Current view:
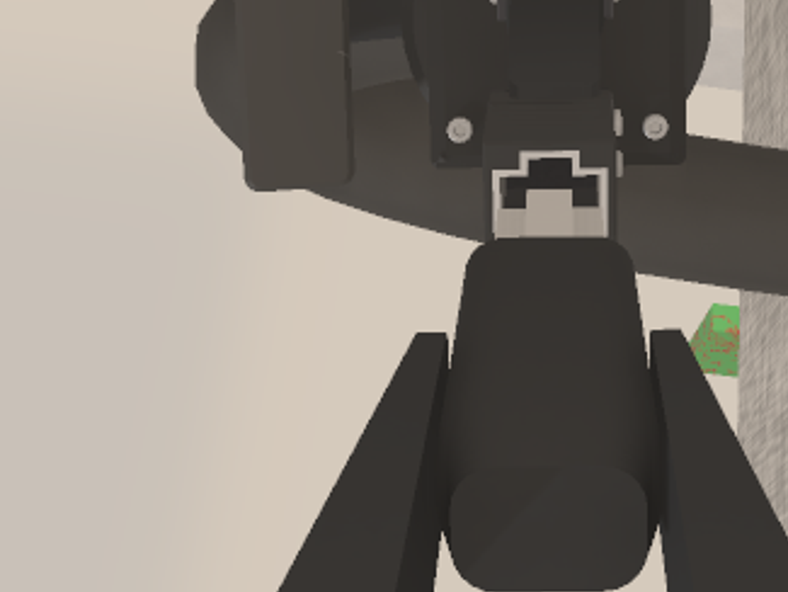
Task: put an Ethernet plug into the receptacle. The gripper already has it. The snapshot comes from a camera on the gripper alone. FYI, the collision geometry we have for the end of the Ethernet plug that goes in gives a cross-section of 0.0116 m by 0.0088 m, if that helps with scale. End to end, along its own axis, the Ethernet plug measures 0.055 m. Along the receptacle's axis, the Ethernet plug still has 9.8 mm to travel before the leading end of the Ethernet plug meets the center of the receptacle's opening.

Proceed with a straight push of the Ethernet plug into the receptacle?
Yes. It's lined up and straight, so slide it straight in.

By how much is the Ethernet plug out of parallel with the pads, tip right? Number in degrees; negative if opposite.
0
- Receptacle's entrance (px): (550, 203)
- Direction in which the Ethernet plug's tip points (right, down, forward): [0.01, -0.21, 0.98]
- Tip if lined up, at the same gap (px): (549, 233)
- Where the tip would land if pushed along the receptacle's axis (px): (550, 204)
